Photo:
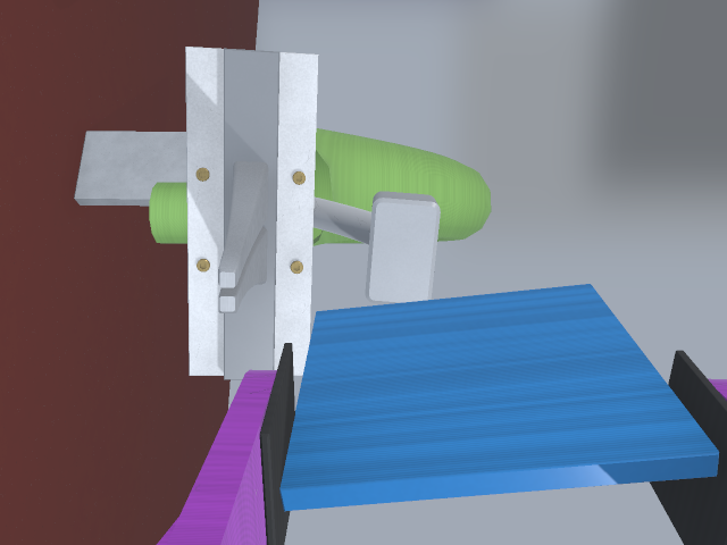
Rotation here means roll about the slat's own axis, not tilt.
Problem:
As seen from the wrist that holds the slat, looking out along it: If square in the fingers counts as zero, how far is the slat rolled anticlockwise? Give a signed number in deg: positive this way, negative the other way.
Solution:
7

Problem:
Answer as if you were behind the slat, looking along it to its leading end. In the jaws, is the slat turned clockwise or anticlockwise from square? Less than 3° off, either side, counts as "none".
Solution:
Anticlockwise
